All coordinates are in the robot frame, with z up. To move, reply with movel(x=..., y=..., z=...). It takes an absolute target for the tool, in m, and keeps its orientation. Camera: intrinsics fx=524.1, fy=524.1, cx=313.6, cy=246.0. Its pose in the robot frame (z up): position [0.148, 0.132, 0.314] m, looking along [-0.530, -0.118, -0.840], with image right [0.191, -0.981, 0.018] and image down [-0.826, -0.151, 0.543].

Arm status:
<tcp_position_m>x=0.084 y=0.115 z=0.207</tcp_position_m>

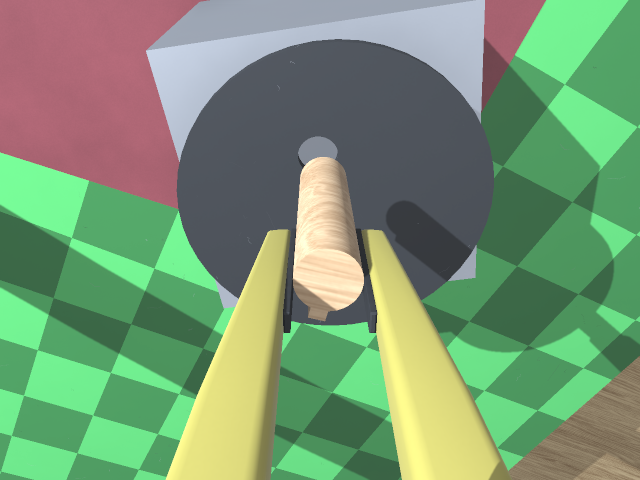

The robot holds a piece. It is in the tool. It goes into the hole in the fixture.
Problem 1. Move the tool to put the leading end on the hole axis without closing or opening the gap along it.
movel(x=0.079, y=0.115, z=0.207)
